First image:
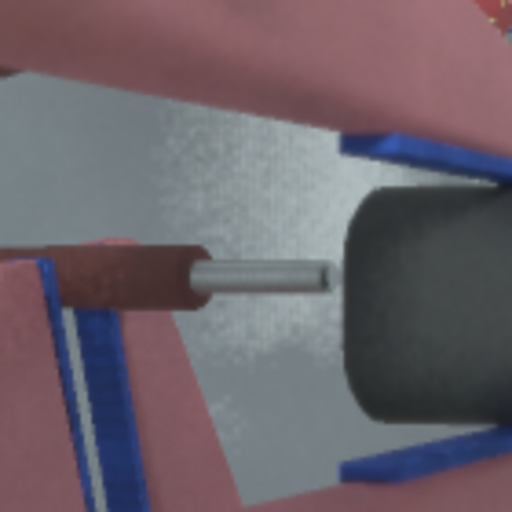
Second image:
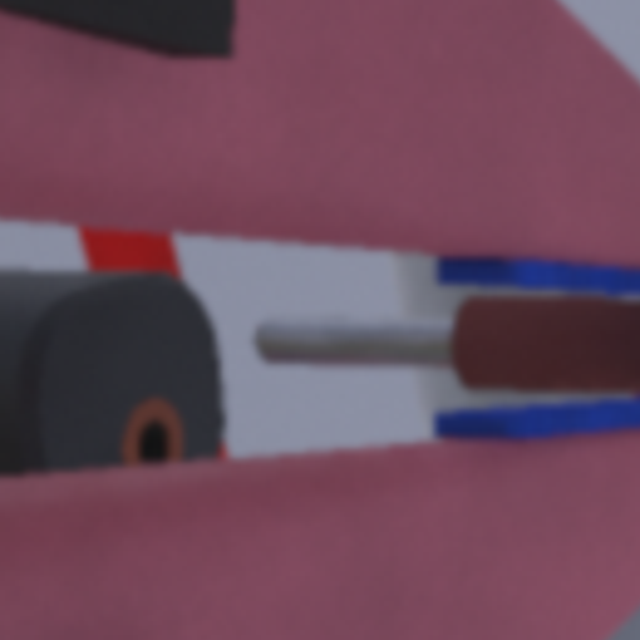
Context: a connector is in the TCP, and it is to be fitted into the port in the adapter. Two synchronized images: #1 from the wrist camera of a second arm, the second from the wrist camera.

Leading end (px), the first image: [334, 276]
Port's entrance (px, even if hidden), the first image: [372, 293]
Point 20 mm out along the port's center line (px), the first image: [206, 293]
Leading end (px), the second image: [264, 339]
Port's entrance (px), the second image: [153, 445]
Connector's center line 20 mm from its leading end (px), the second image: [497, 343]
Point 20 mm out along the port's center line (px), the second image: [381, 452]
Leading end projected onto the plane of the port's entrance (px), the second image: [156, 337]
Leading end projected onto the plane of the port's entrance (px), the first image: [411, 276]
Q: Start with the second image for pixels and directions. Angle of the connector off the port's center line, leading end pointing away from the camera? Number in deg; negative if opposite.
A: 0
